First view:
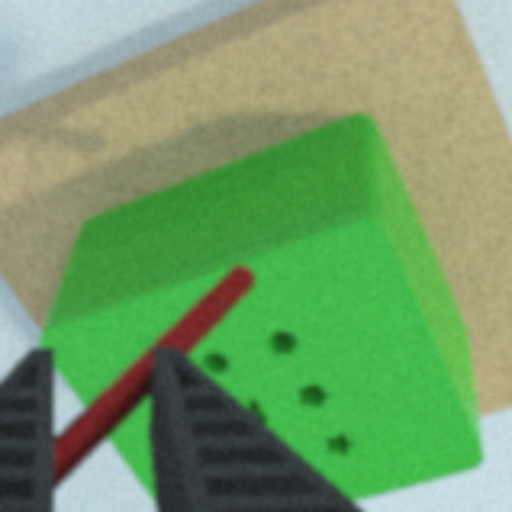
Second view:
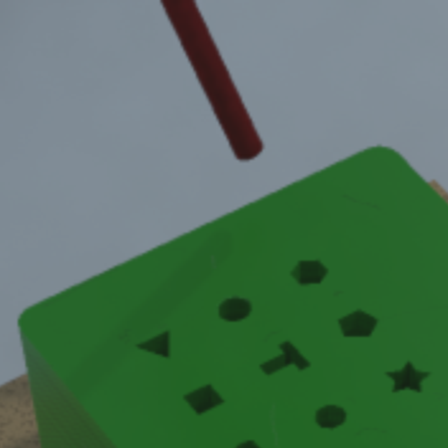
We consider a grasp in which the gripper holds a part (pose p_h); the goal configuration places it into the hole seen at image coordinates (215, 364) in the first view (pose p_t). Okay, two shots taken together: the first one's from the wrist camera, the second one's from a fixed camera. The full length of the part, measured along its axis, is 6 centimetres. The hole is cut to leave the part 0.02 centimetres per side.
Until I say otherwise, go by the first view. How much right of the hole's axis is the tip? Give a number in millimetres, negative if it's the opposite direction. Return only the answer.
2.5

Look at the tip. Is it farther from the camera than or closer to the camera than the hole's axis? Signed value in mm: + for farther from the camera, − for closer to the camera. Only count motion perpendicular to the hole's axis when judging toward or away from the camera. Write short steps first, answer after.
The first view: tip at x=242, y=277, hole at x=215, y=364
The second view: tip at x=250, y=153, hole at x=234, y=308
Let g be the gap along the axis, d the offset away from the first view's camera, and s the offset to the right in the first view
s ≈ 2.5 mm
In the first view it looks -13.6 mm out along the axis: 0.66 g + 0.75 d - 0.01 s = -13.6
In the second view it looks 22.2 mm out along the axis: 0.72 g - 0.7 d - 0.07 s = 22.2
Solving: g = 7.3 mm, d = -24.5 mm
So: -24.5

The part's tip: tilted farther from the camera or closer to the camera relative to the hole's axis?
Farther
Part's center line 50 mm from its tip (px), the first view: x=79, y=439
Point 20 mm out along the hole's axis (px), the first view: x=202, y=446
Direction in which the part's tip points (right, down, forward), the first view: [0.52, -0.35, 0.78]
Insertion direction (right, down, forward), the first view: [0.22, -0.57, 0.79]
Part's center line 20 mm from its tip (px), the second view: x=196, y=40
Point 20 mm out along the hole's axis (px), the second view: x=222, y=205
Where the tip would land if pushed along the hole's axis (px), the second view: x=254, y=190
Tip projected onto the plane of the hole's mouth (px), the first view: x=246, y=250

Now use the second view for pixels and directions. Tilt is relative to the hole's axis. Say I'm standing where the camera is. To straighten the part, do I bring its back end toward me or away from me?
Toward
